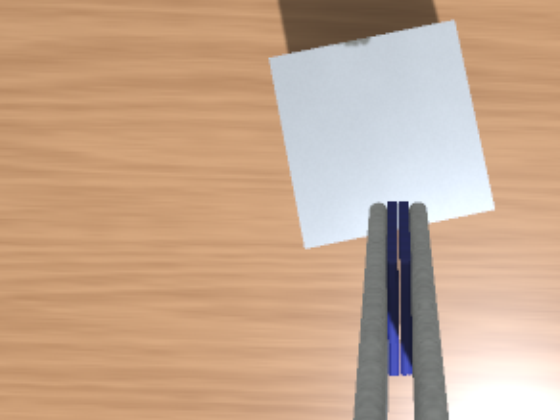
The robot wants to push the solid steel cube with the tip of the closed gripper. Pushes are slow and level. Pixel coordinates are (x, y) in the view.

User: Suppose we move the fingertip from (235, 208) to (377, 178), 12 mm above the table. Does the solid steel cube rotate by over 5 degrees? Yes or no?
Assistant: Yes
